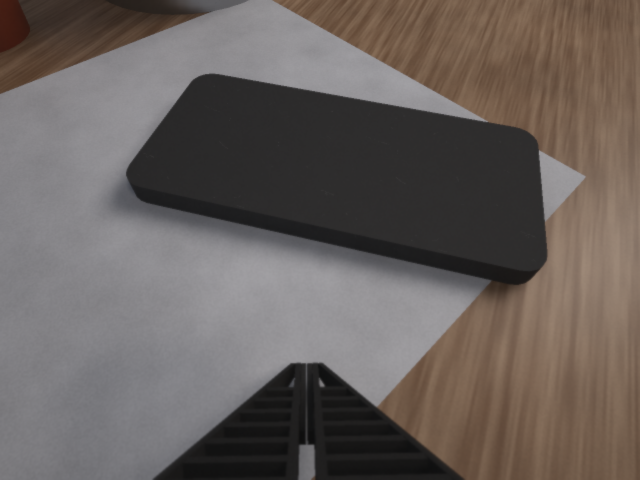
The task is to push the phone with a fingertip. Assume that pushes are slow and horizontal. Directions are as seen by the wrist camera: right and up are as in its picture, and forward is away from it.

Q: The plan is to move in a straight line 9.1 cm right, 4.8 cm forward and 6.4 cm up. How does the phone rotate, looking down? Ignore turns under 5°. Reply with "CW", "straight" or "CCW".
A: CCW

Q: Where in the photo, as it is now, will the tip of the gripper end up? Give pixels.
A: [524, 183]
